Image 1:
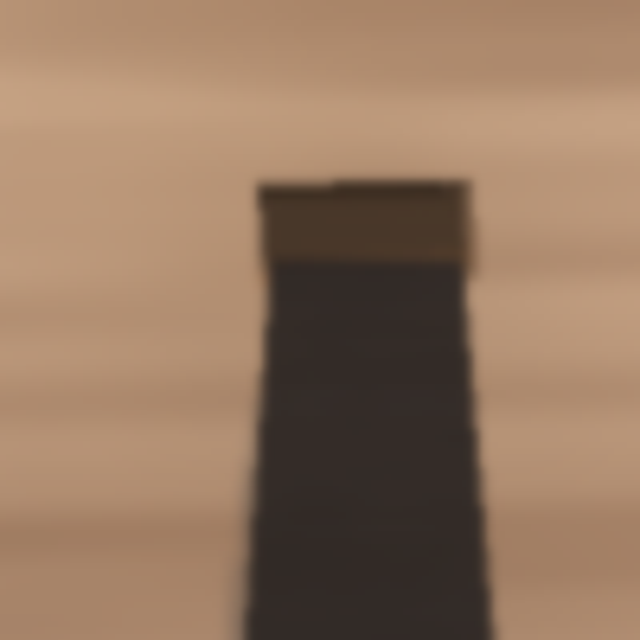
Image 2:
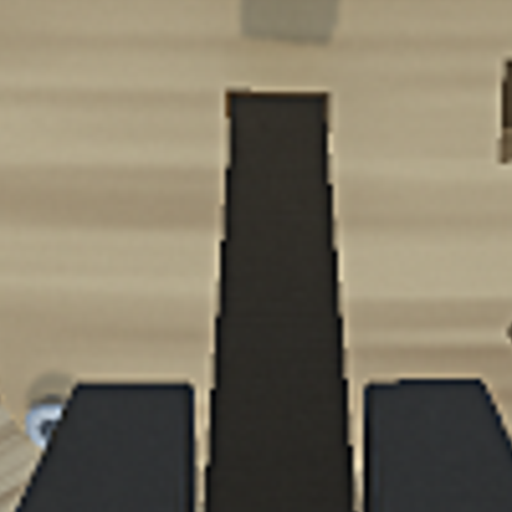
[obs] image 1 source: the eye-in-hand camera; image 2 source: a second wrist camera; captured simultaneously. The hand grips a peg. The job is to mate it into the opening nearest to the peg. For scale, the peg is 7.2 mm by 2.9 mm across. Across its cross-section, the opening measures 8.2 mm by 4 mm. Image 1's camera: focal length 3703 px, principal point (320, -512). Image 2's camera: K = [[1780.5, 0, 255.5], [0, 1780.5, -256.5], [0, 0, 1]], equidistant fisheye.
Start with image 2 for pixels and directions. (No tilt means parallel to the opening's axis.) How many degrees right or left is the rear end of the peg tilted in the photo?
2° right.

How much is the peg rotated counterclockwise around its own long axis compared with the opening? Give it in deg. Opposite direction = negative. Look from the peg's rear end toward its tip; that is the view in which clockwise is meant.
0

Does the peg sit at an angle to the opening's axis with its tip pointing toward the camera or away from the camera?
away

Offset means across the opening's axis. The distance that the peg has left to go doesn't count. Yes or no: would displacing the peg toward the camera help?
No

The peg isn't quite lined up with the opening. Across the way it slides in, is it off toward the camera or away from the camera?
toward
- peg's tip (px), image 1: (366, 292)
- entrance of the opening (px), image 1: (366, 232)
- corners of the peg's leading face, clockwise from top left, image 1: (268, 255), (464, 254), (464, 330), (269, 331)
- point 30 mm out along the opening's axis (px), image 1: (406, 432)
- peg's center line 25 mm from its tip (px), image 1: (368, 589)
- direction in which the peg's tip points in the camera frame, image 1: [0.01, -0.15, 0.99]
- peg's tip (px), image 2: (278, 113)
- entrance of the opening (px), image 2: (277, 112)
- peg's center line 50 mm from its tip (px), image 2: (279, 440)
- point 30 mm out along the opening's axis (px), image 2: (261, 330)
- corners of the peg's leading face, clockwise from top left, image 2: (231, 95), (324, 95), (324, 130), (231, 131)
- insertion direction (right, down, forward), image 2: [0.05, -0.29, 0.96]
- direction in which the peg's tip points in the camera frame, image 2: [0.01, -0.15, 0.99]
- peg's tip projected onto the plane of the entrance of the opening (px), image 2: (279, 94)
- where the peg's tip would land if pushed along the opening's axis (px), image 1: (363, 275)
